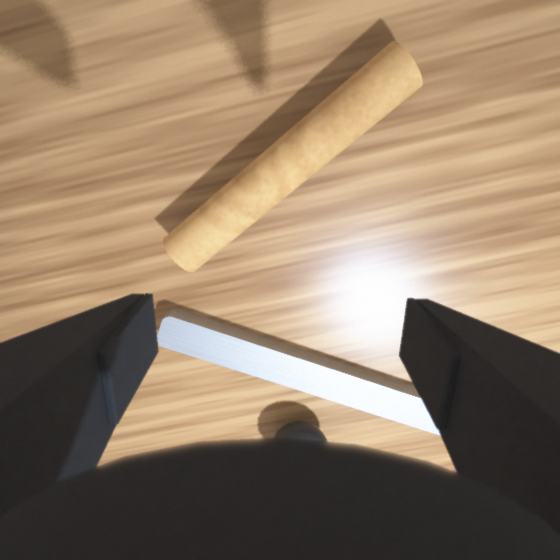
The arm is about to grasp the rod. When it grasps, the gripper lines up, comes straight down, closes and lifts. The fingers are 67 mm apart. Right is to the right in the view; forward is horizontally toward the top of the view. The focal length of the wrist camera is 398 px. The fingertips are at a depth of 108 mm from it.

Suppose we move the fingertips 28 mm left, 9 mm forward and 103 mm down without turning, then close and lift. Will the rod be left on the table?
Yes.

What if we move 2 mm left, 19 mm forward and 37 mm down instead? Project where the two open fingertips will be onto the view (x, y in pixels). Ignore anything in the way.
(175, 225) and (370, 228)

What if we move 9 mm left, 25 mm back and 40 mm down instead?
(171, 334) and (343, 337)

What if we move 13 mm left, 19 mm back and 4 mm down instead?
(125, 371) and (349, 375)

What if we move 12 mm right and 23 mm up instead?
(178, 371) and (486, 377)

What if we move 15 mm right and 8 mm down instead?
(217, 310) and (446, 314)

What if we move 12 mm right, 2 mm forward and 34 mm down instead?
(218, 273) and (408, 276)

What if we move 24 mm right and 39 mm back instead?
(249, 436) and (468, 440)

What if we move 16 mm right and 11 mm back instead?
(218, 357) and (456, 362)
